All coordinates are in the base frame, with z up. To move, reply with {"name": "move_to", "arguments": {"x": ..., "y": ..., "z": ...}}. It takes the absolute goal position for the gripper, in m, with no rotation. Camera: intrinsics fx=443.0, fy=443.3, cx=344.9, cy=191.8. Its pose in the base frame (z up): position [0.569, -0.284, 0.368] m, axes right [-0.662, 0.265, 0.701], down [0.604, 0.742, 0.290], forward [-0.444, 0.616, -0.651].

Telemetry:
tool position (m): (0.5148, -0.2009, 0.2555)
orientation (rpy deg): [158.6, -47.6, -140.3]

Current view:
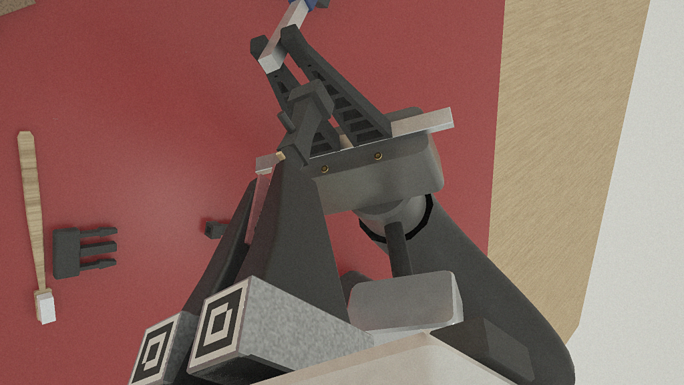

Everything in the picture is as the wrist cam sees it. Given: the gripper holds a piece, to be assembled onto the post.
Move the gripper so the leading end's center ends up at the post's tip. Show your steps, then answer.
Now at (0.5148, -0.2009, 0.2555)
Move by (0.0079, -0.0182, -0.0107)
x: 0.5148 + 0.0079 = 0.5227
y: -0.2009 - 0.0182 = -0.2191
z: 0.2555 - 0.0107 = 0.2448
Answer: {"name": "move_to", "arguments": {"x": 0.5227, "y": -0.2191, "z": 0.2448}}
